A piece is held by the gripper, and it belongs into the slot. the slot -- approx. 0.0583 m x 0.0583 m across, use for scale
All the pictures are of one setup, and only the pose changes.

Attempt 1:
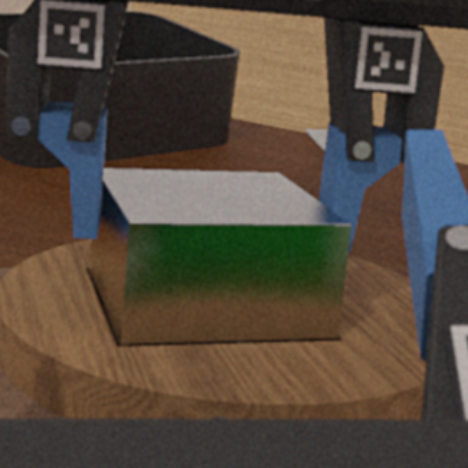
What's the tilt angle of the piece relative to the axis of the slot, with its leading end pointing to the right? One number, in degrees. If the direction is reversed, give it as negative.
0
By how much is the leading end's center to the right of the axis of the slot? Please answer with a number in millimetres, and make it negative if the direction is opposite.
0.0
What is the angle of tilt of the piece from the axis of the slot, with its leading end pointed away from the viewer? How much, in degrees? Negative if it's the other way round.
0
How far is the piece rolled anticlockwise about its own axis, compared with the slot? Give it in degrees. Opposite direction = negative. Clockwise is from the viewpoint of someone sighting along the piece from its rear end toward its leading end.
0

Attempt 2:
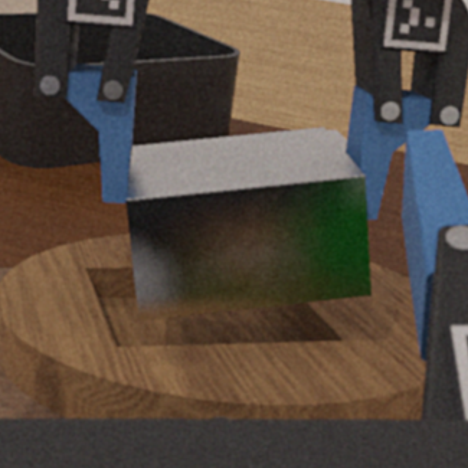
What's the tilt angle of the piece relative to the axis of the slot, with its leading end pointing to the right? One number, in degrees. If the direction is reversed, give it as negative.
10
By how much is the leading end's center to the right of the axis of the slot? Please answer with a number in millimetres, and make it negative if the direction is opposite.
10.2
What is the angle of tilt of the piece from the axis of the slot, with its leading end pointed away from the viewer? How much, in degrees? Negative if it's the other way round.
3
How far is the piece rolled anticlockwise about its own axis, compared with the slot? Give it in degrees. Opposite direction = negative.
-12

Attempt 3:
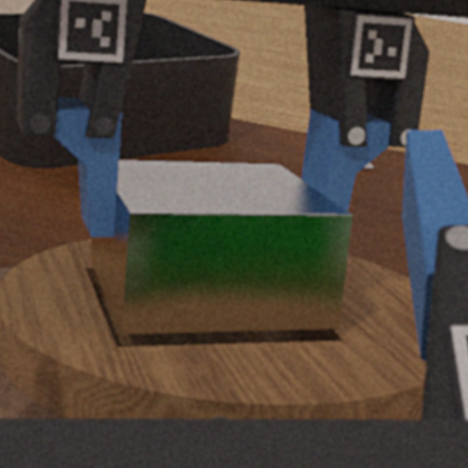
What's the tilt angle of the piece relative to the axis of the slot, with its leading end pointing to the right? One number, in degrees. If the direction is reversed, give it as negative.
0
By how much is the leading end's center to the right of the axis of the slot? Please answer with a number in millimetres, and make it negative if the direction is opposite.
0.0
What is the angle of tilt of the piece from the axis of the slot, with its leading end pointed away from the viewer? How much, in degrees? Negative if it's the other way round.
0
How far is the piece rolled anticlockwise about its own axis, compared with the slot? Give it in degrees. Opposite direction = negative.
0

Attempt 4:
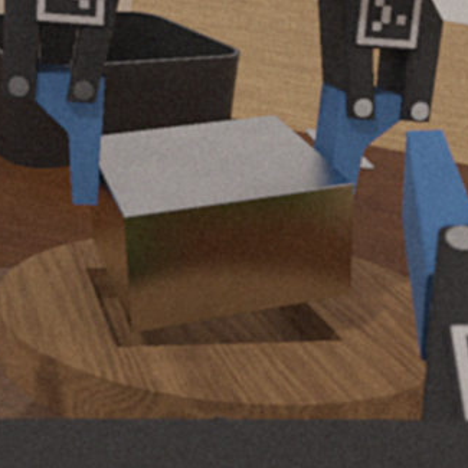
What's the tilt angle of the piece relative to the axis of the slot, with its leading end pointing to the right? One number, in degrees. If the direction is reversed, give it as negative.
6
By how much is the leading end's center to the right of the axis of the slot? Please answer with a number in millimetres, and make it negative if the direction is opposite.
1.2
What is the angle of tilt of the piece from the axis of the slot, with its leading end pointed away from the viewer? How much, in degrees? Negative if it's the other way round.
9
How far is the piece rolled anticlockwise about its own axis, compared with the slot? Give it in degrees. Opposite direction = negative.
2

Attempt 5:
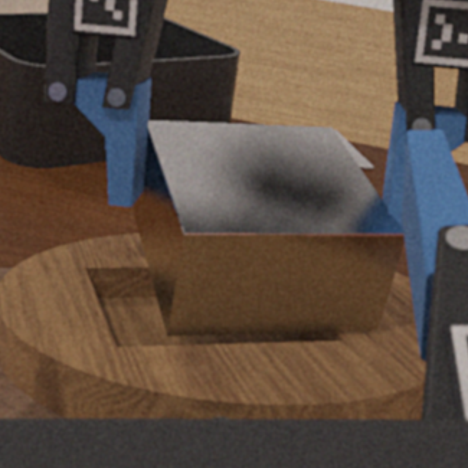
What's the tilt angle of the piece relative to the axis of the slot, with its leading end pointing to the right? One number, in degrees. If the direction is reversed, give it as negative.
-5
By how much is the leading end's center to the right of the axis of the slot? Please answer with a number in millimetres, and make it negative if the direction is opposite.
10.9
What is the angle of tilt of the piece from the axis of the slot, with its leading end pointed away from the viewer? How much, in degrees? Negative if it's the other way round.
17
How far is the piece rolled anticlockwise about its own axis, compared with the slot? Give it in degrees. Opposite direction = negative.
0

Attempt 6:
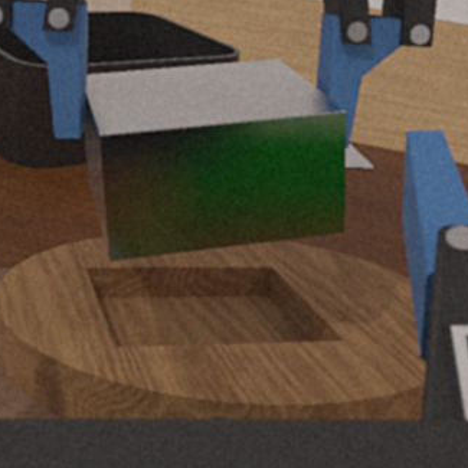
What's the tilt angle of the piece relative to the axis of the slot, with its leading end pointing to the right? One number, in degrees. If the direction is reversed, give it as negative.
7
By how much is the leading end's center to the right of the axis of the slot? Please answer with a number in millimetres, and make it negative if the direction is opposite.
-2.0
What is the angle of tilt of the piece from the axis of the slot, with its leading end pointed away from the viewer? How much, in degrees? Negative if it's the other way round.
7
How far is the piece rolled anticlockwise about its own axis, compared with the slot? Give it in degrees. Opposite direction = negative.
-3
